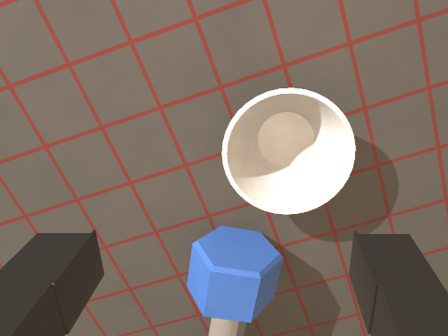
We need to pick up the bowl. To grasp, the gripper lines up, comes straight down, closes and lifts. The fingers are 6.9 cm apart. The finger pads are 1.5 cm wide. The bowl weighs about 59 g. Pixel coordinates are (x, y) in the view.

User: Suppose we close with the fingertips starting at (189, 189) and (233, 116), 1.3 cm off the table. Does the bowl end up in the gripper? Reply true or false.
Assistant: false
